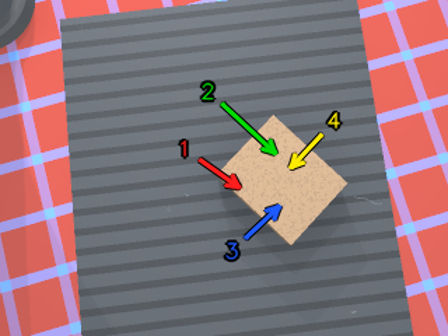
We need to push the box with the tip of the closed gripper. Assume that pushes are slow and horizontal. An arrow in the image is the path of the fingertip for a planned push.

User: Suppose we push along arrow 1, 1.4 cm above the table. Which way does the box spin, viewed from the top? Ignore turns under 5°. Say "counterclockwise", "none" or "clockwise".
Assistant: counterclockwise
